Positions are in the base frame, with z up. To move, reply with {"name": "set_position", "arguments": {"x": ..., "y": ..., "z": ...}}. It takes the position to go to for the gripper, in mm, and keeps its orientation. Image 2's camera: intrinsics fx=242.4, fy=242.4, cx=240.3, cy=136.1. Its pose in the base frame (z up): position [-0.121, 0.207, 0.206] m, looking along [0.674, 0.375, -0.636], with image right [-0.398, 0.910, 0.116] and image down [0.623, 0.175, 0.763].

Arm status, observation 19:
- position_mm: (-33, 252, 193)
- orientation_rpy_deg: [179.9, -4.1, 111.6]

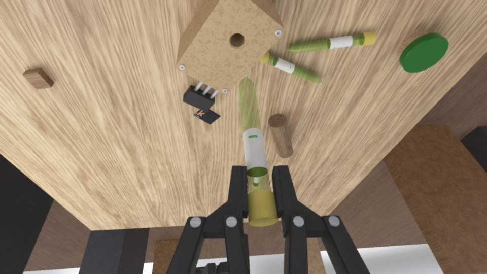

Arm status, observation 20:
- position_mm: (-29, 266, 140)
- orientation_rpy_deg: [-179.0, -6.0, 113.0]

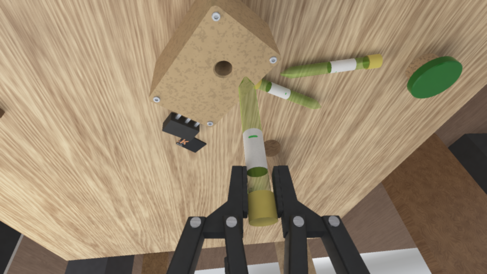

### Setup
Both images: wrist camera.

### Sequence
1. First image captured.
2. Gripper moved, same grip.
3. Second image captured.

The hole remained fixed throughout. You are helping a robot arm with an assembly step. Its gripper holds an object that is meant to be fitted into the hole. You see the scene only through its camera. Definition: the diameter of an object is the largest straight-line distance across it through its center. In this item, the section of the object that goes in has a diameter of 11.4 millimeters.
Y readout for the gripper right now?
266 mm
